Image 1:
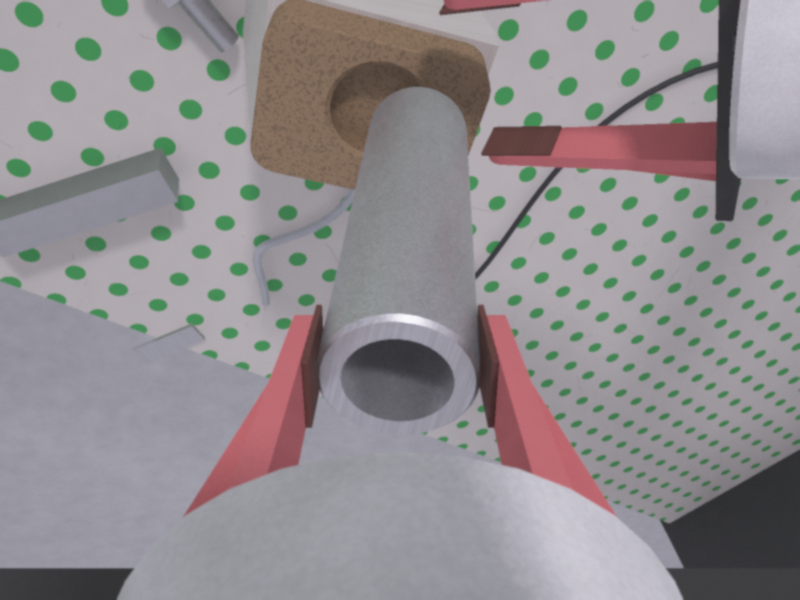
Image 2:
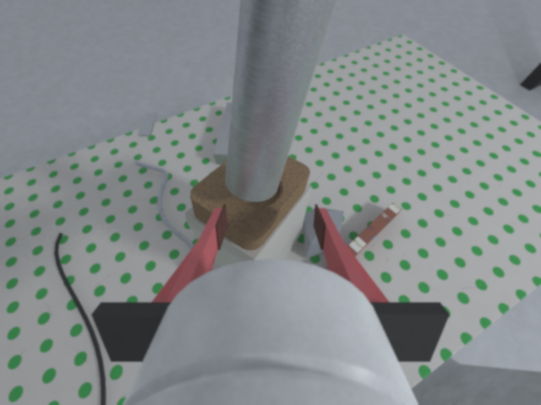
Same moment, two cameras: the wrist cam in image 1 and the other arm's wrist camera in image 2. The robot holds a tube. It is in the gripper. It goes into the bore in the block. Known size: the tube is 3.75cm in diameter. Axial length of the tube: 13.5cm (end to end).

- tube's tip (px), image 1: [417, 135]
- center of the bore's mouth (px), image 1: [378, 113]
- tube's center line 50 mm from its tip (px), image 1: [412, 198]
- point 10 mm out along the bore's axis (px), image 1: [377, 125]
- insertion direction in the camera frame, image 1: [0.00, -0.67, 0.74]
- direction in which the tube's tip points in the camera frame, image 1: [0.05, -0.61, 0.79]
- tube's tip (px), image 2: [252, 181]
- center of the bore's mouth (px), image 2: [256, 185]
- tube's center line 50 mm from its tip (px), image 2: [264, 118]
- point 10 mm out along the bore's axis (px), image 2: [257, 177]
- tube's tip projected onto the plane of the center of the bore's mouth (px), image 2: [250, 199]
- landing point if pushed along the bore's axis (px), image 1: [416, 110]
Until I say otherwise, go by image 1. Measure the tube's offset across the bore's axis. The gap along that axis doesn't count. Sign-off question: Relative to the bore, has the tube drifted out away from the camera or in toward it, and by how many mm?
In toward the camera, 1.5 mm
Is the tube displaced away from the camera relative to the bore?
No
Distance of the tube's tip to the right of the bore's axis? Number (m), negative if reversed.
0.0156
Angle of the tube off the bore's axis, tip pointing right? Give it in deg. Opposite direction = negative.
3.2
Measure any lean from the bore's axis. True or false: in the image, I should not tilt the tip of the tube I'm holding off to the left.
False
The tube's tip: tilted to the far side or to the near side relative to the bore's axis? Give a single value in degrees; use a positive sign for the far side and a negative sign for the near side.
4.7
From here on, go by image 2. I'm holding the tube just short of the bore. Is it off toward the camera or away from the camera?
It's off toward the camera.
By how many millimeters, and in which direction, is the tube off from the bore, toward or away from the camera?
15.3 mm toward the camera
